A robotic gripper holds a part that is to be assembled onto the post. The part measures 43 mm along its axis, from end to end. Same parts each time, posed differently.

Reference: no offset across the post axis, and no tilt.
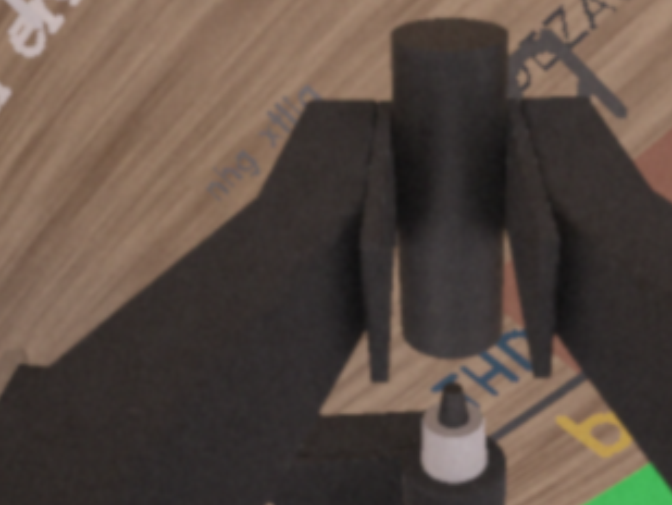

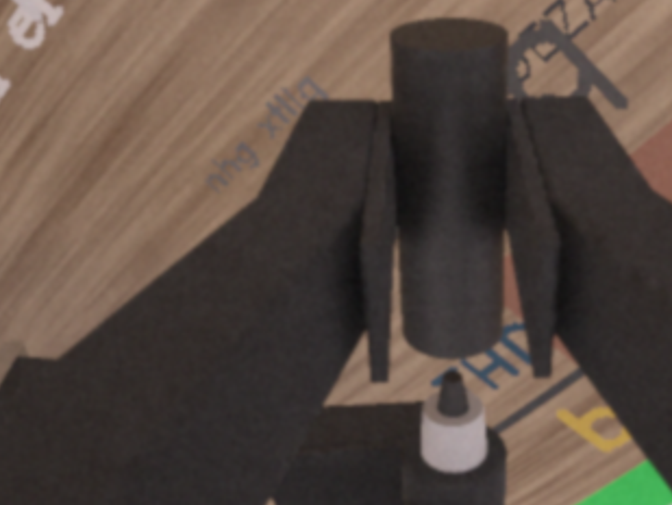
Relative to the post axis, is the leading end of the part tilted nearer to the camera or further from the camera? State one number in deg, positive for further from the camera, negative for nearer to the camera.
0.0

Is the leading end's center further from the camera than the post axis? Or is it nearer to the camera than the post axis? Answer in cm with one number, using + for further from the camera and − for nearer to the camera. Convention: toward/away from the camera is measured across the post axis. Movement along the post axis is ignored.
-0.02

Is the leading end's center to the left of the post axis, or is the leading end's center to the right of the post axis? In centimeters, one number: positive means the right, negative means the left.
0.01
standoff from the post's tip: 0.87 cm

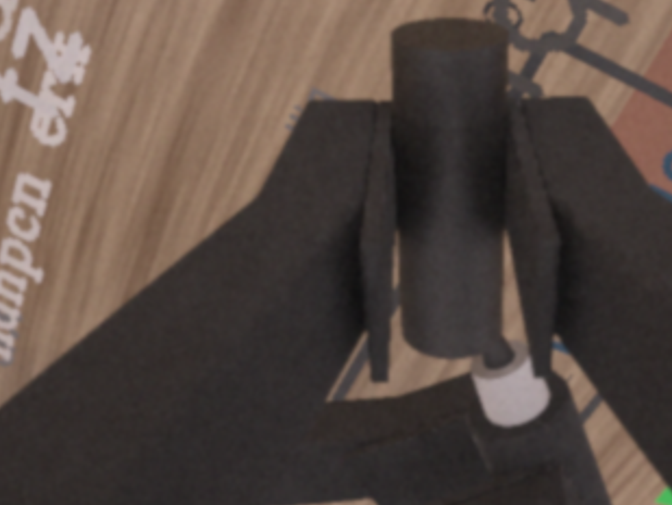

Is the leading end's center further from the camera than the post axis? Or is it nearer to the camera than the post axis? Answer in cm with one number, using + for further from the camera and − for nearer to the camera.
-0.07

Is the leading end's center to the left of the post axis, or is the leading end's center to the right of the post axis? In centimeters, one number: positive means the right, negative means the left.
-0.47
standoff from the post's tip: 0.23 cm

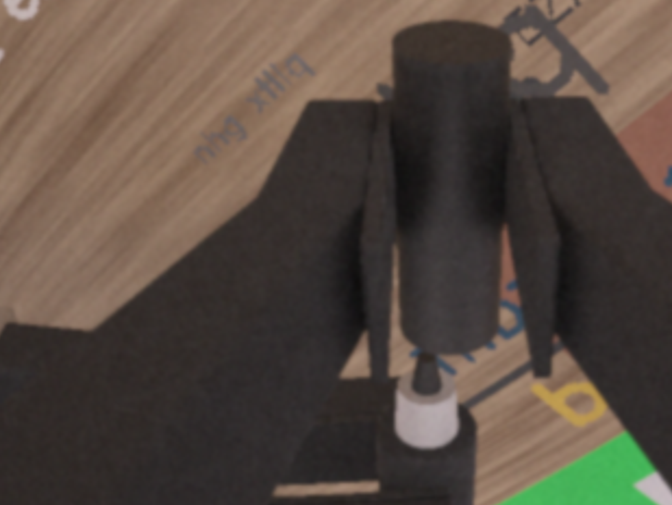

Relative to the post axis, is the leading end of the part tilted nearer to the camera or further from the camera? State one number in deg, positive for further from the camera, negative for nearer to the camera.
2.2

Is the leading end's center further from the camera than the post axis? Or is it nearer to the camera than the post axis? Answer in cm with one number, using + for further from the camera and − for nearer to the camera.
-0.35

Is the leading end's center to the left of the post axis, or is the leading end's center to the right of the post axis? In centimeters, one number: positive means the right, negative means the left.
0.33
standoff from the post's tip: 0.92 cm

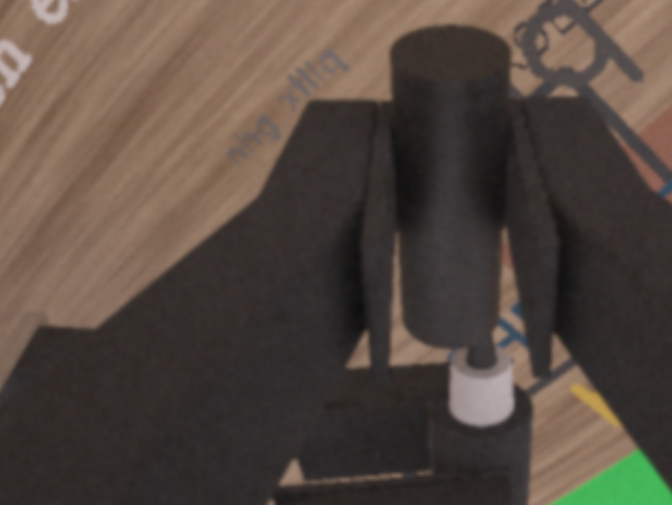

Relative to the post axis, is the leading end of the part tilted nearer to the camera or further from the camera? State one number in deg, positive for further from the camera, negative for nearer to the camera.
10.4

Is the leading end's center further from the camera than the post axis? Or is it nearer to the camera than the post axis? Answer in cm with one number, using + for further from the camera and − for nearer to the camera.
-0.14

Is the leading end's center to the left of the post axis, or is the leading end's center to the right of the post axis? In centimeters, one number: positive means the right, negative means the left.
-0.46
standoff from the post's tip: 0.35 cm

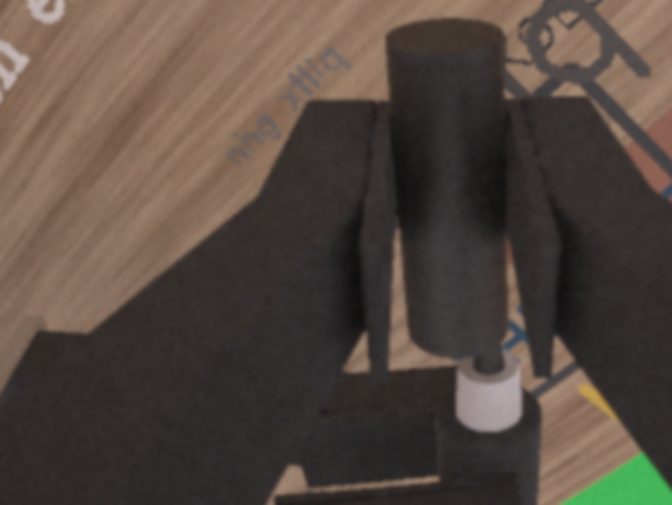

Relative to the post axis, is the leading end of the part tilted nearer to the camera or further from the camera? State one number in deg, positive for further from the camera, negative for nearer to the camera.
0.8

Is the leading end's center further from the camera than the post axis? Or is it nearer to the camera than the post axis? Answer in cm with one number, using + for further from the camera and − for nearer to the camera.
-0.24

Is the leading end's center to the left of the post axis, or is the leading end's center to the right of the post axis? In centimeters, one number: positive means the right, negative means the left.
-0.44
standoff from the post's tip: 0.25 cm

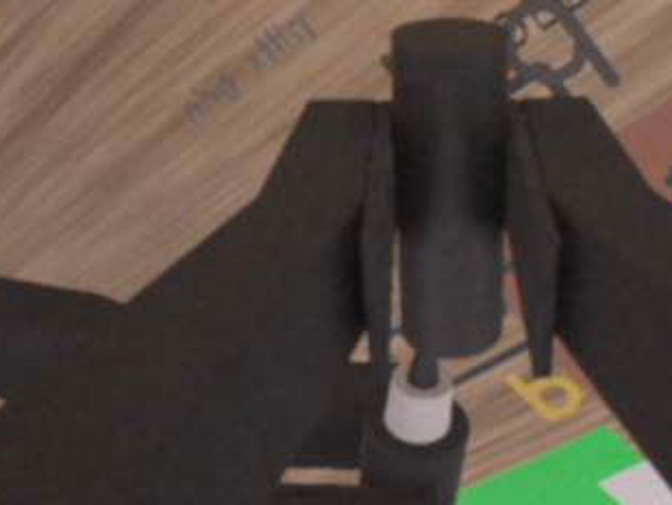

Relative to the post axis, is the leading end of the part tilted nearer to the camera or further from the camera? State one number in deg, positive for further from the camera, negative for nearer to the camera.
-3.8

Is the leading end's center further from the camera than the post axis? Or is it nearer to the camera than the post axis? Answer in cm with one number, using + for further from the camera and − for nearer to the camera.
-0.10

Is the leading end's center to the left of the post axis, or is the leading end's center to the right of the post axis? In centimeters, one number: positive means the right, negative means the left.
0.32
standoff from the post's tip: 0.51 cm

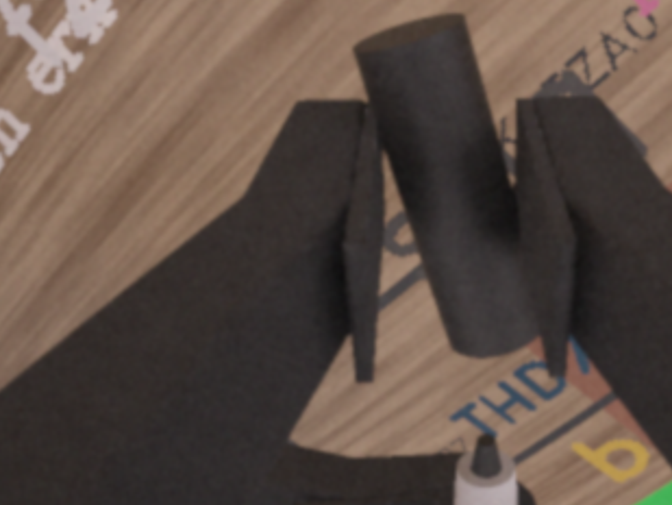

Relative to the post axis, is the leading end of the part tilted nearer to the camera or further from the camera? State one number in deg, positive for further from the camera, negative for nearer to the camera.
-3.9

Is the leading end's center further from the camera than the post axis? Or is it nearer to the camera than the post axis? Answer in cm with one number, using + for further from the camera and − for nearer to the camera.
0.01

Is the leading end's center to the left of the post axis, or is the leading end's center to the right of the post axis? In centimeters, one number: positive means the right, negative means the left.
0.16
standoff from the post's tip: 2.11 cm
